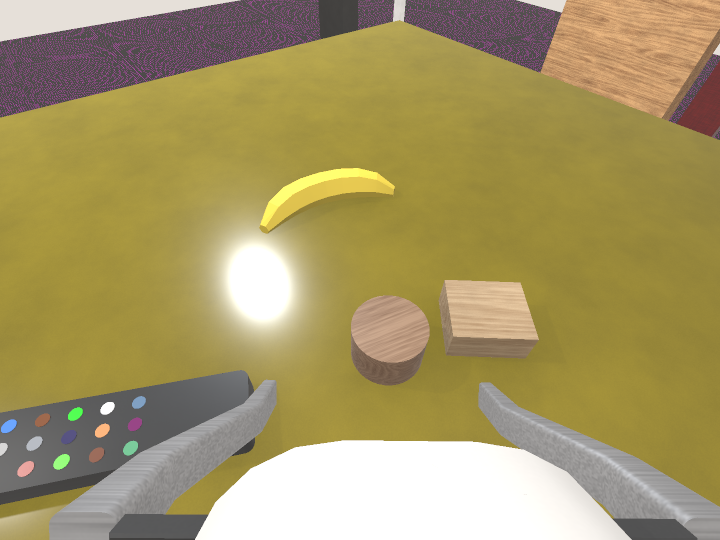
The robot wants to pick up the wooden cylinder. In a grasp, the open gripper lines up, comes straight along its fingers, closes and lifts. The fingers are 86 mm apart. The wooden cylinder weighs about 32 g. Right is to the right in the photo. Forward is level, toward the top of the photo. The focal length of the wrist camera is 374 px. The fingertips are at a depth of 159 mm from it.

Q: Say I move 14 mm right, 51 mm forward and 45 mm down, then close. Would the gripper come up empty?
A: No

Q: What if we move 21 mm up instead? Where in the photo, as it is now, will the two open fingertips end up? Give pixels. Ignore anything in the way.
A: [268, 370] and [492, 373]

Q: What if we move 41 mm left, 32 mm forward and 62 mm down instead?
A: [232, 382] and [374, 384]
